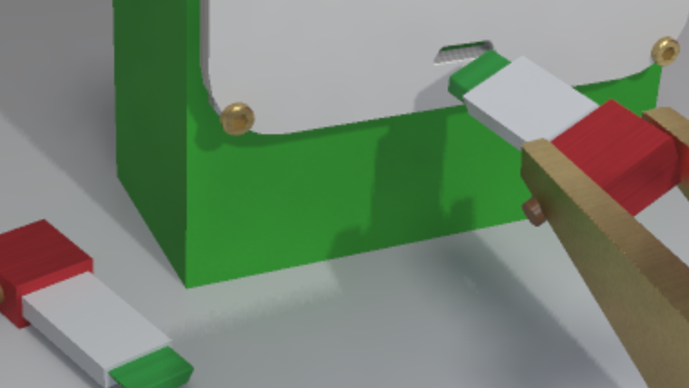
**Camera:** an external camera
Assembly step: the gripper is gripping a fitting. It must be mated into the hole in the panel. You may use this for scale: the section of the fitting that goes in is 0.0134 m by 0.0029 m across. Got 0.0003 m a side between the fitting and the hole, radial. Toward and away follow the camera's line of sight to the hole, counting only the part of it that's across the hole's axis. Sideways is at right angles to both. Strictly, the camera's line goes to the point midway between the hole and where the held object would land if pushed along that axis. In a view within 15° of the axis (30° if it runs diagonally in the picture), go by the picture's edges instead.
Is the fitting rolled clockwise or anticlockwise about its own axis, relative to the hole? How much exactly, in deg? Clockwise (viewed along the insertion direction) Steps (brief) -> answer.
Across its tip, its midline runs from [447, 84] to [496, 51]
Matched to the hole, that would run from [445, 73] to [497, 62]
So it's rolled about 24° anticlockwise
Final answer: 24 degrees anticlockwise
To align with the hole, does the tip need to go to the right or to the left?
Right
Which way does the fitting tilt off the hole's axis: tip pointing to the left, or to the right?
Left
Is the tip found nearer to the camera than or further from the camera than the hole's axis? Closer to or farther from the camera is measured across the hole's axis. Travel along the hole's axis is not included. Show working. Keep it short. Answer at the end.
Tip at [471, 68], hole at [465, 52]
Gap along the axis ≈ 9.9 mm
Pushed straight in, it lands at [449, 45]
Its miss has a component of 15.8 px nearer to the camera
Scale that way ≈ 3.89 px/mm
Offset = 15.8 / 3.89 = 4.1 mm
Final answer: Nearer
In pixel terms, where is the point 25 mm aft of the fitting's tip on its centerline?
[544, 118]
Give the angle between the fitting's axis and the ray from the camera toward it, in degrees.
41
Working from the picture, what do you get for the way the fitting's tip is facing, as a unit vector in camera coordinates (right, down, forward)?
[-0.59, -0.43, 0.68]
